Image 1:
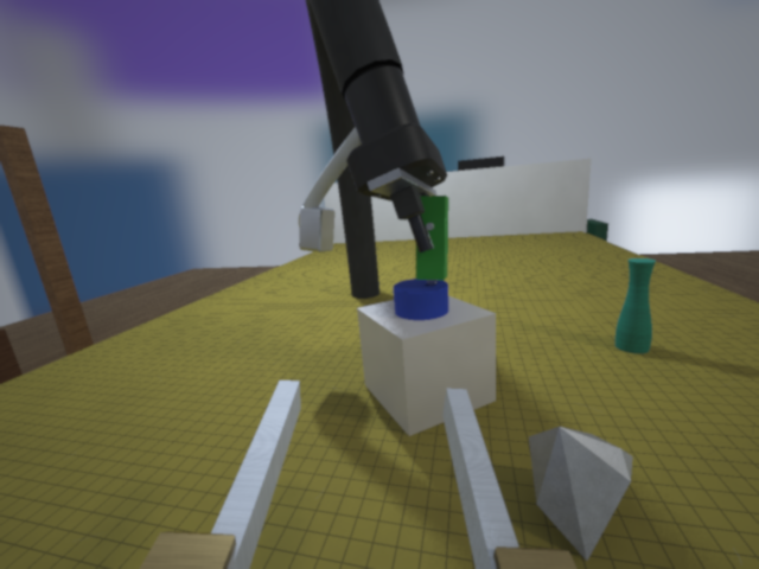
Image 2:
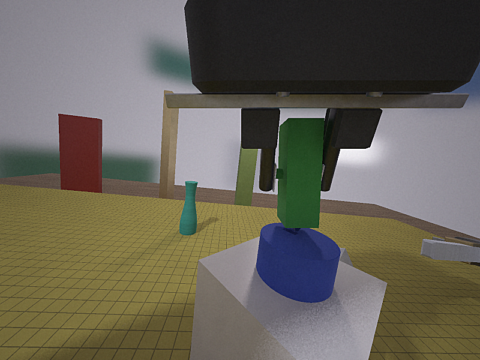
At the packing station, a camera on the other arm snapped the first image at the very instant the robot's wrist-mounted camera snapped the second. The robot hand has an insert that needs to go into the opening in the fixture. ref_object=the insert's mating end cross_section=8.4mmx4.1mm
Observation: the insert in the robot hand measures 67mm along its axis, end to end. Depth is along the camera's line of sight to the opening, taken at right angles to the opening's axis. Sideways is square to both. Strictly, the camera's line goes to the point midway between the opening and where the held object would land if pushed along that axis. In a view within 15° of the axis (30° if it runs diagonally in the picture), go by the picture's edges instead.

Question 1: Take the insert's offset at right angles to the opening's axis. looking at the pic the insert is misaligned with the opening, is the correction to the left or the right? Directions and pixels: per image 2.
to the left
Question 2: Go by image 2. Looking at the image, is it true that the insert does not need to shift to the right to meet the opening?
Yes
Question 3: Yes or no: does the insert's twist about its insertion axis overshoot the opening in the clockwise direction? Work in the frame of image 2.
Yes
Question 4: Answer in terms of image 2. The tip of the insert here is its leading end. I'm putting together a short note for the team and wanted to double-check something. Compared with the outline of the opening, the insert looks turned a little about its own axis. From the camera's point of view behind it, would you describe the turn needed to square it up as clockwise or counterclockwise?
Counterclockwise
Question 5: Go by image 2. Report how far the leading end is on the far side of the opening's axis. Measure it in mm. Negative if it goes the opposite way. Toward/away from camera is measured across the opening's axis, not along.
2.9
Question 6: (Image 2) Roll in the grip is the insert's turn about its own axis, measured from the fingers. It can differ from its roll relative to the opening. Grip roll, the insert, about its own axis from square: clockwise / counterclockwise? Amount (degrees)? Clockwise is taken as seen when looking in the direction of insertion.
Unclear from this view: probably between 20 deg clockwise and 10 deg counterclockwise. A closer look or another angle would help.
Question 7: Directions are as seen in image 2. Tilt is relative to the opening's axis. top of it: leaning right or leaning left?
left
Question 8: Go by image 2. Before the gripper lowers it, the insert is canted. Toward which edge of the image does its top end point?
Left
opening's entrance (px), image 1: (430, 284)
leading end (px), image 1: (432, 285)
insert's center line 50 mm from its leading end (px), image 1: (432, 220)
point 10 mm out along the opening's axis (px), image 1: (430, 272)
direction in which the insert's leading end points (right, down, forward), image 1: [0.02, 0.99, 0.16]
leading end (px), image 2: (295, 230)
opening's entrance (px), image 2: (290, 231)
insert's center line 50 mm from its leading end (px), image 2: (298, 151)
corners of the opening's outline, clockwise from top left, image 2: (282, 229), (286, 227), (298, 232), (294, 234)
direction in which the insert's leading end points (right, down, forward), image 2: [0.00, 0.99, 0.10]
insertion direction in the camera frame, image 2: [-0.11, 0.98, 0.13]
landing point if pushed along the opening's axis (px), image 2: (295, 230)
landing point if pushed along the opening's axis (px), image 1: (432, 285)
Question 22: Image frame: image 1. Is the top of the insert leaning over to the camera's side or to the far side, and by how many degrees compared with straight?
To the far side, 6 degrees.
